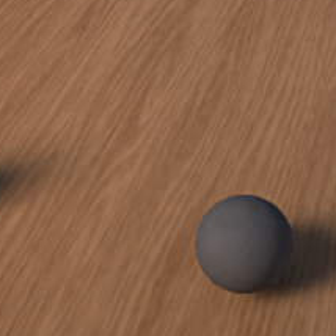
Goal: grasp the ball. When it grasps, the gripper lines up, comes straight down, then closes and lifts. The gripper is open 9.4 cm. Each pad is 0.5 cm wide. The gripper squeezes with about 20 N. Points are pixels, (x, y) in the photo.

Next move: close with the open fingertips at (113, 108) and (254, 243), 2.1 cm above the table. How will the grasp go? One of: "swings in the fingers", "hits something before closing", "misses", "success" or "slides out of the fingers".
hits something before closing
